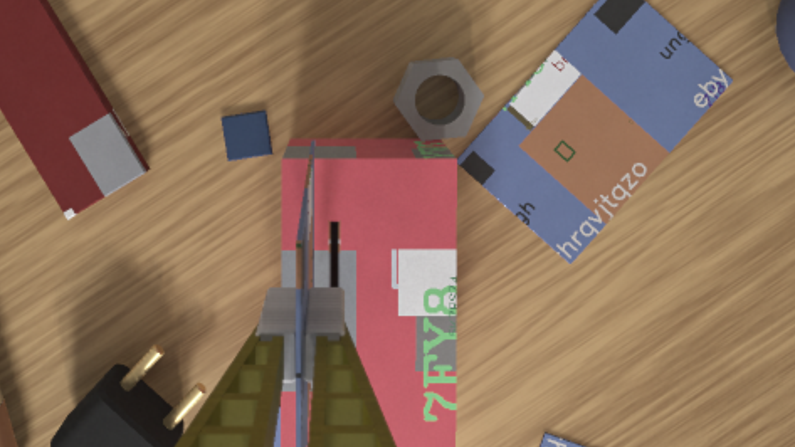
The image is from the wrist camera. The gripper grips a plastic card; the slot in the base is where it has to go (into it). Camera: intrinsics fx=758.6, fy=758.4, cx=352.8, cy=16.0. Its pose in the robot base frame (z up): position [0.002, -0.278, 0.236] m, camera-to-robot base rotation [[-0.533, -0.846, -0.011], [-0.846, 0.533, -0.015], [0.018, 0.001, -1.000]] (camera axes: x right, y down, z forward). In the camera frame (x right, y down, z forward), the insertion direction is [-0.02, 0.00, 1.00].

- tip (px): (312, 234)
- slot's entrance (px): (334, 314)
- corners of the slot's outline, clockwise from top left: (330, 221), (338, 221), (338, 408), (329, 408)
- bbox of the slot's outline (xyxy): [329, 221, 338, 408]
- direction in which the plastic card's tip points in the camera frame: [-0.02, -0.04, 1.00]
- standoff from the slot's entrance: 9.7 mm
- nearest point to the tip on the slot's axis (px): (333, 328)
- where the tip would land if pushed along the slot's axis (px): (314, 225)
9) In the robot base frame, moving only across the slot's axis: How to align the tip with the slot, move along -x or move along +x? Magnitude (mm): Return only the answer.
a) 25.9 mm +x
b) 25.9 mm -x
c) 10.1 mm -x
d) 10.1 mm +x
b
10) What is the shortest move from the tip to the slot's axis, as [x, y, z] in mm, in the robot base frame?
[-25.9, 9.2, 0.0]
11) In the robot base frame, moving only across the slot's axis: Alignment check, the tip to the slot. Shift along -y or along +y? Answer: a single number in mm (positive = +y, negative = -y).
+9.2
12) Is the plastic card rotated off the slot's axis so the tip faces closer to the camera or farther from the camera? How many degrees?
closer, 2 deg
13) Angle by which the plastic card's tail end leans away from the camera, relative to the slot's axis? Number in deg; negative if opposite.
+2
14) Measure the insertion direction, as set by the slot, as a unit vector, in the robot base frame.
[0.00, 0.00, -1.00]
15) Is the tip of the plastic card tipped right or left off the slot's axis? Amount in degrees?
0 deg
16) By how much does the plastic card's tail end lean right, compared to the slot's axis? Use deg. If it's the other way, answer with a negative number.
0
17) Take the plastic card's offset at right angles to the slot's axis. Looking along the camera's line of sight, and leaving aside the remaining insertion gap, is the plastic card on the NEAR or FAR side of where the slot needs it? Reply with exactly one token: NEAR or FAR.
NEAR
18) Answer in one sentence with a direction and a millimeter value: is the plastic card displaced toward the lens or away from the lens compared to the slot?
It is displaced 26.4 mm toward the lens.
